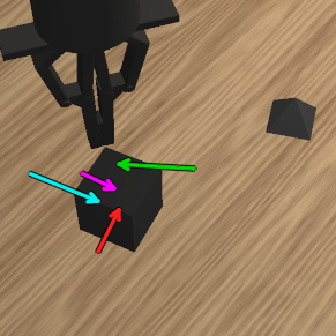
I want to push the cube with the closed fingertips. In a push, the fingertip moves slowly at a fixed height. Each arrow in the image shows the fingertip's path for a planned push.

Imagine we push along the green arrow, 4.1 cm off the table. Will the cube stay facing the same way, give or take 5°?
No

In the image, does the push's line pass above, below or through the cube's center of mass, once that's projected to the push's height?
Above it

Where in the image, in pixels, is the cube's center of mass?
[119, 199]

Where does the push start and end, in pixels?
From [194, 168] to [119, 164]
